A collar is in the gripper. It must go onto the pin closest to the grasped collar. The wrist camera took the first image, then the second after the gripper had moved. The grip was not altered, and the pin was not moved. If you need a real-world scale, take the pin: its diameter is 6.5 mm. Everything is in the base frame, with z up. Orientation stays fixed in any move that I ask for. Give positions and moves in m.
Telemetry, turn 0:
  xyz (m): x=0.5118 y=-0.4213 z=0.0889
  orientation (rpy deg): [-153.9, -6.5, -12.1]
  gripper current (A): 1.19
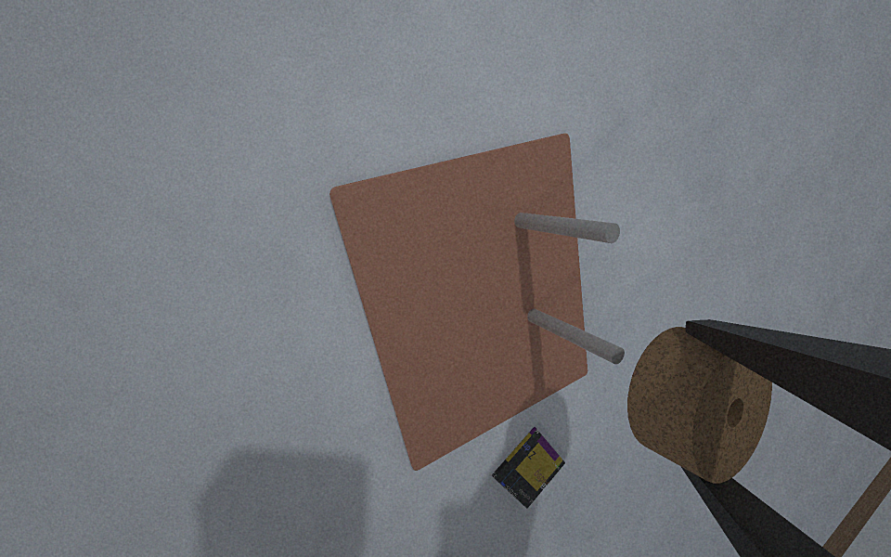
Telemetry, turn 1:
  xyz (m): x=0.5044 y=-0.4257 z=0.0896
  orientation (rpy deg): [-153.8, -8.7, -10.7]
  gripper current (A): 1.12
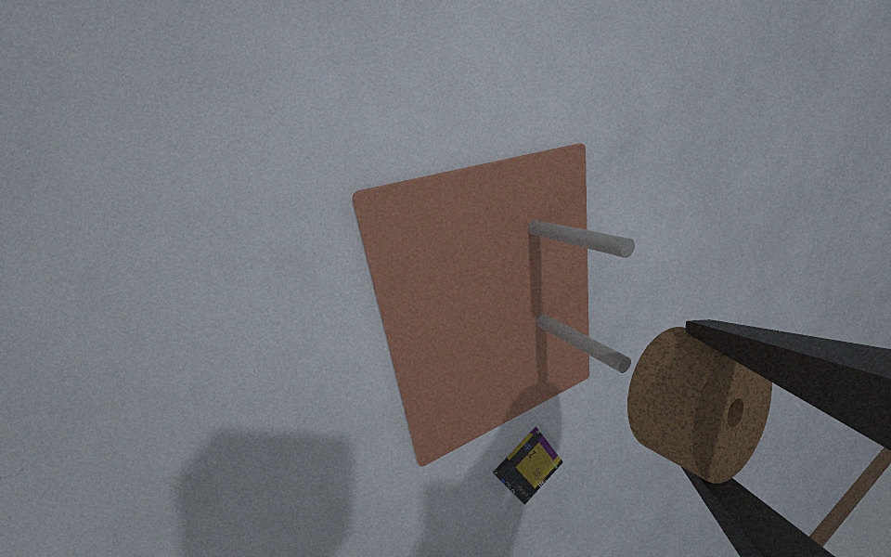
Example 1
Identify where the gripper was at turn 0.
x=0.5118 y=-0.4213 z=0.0889
